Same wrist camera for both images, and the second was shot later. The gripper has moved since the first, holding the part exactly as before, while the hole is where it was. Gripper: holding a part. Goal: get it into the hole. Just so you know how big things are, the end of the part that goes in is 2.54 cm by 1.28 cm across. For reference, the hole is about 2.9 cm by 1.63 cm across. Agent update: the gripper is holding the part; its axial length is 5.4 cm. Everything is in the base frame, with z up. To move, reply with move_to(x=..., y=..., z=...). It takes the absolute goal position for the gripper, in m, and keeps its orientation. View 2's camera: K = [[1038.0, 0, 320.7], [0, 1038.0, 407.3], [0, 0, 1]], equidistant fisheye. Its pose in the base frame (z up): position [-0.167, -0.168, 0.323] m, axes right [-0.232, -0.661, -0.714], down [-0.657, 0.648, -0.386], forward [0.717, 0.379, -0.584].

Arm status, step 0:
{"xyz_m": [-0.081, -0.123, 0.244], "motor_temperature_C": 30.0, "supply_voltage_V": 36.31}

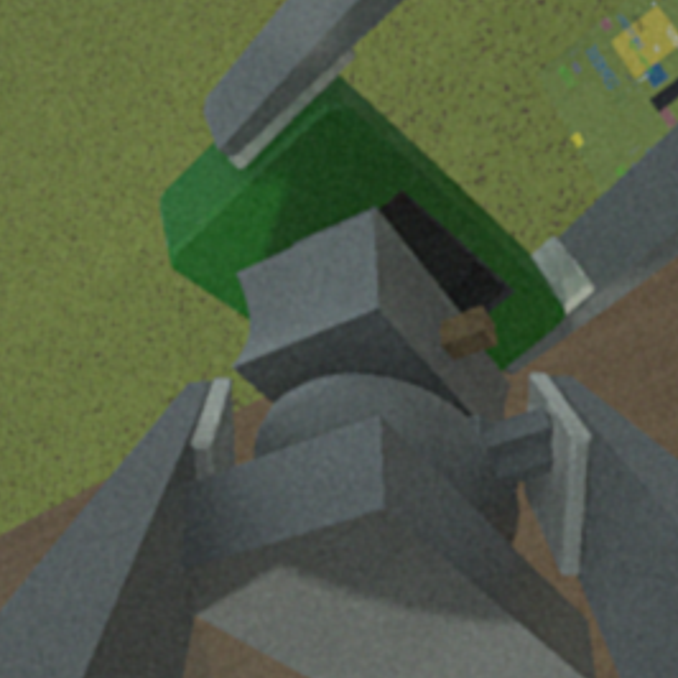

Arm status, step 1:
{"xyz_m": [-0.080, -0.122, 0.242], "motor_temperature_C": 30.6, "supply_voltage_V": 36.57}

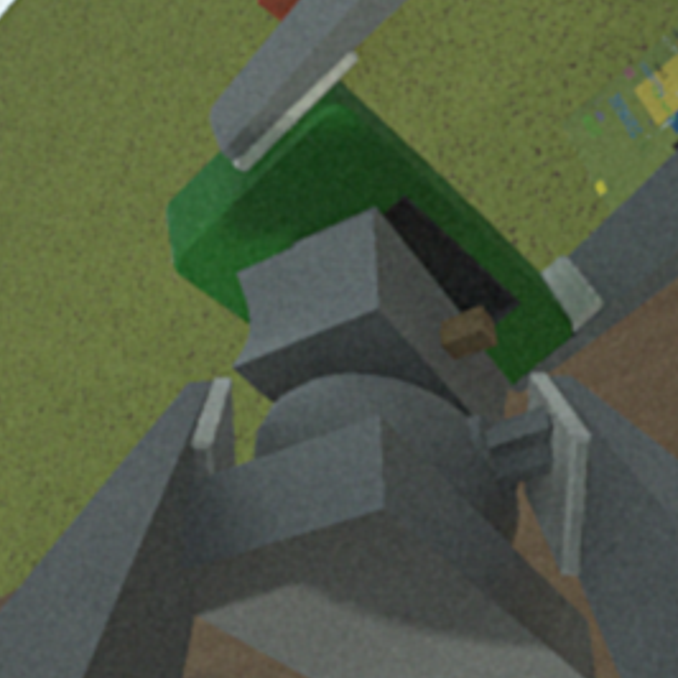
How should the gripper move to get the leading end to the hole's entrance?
move_to(x=-0.066, y=-0.120, z=0.224)
